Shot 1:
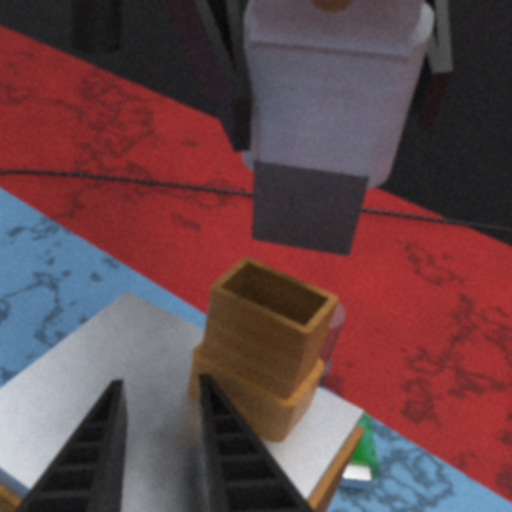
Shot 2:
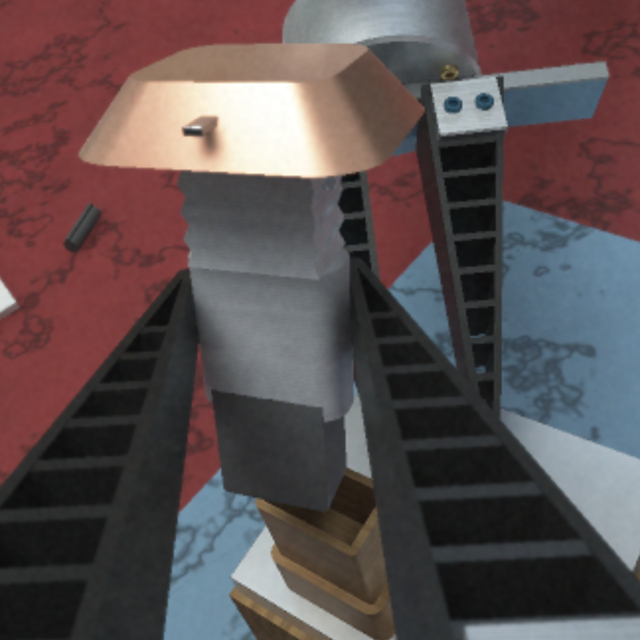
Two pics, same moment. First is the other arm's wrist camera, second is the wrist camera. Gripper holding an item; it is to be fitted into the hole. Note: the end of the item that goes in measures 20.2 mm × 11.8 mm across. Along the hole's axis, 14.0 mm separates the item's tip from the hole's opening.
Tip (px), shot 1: (304, 227)
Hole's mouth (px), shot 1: (274, 292)
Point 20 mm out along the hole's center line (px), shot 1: (294, 212)
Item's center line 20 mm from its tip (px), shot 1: (315, 155)
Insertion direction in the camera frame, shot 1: [-0.06, 0.71, 0.70]
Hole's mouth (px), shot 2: (323, 497)
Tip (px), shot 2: (285, 482)
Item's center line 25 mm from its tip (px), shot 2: (276, 367)
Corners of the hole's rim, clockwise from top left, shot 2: (298, 453), (383, 493), (350, 546), (264, 500)
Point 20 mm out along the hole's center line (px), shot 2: (300, 439)
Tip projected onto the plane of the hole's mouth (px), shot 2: (302, 520)
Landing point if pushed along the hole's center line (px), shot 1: (290, 280)
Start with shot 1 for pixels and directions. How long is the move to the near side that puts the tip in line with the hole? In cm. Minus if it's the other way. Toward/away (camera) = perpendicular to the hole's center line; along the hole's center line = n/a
0.56
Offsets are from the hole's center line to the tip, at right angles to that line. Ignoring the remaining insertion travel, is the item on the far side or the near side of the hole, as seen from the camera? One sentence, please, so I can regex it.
It is on the far side.
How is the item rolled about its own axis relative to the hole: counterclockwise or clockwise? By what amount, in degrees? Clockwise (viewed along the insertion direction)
Counterclockwise, 17.6°
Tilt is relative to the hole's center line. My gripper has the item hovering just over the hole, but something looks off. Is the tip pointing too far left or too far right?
Too far right.
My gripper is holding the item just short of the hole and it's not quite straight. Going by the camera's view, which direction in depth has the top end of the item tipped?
Toward the camera
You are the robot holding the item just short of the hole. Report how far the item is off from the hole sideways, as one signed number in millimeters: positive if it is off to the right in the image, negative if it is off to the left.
+2.8 mm
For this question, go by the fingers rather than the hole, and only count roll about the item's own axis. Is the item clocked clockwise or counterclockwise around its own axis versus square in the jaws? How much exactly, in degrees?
Clockwise, 20.8°
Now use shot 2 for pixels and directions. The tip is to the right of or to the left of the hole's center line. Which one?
Left
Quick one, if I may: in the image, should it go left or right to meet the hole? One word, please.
right
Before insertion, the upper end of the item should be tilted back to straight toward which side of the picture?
Left
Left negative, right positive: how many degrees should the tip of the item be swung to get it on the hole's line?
14.9°
